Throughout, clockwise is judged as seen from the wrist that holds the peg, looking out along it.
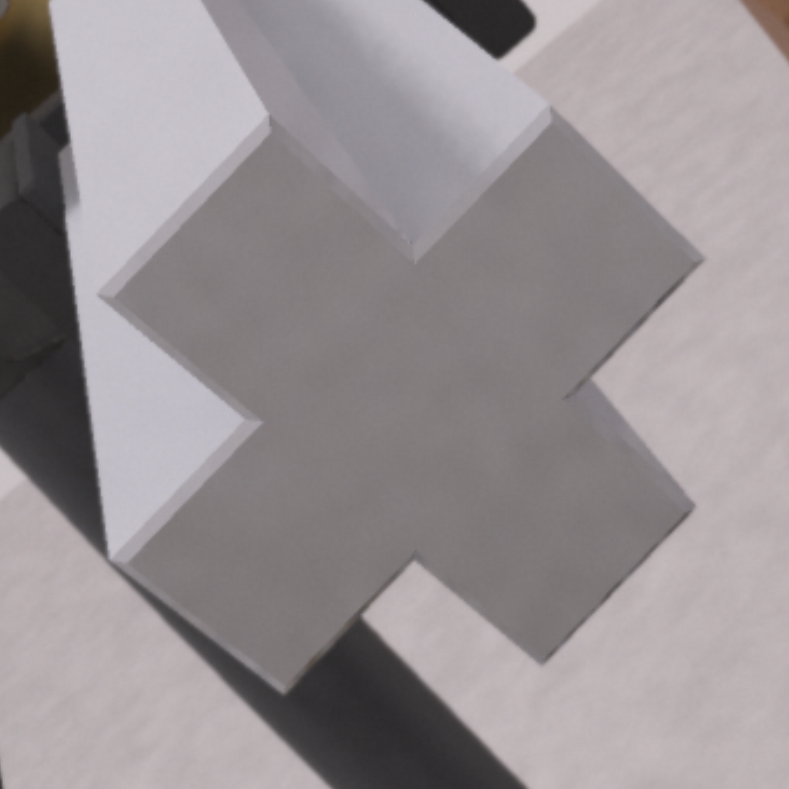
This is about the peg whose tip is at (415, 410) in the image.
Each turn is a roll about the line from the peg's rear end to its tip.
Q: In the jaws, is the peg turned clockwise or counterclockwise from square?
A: Clockwise
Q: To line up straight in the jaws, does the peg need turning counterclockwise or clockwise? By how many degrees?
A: Counterclockwise, 5°
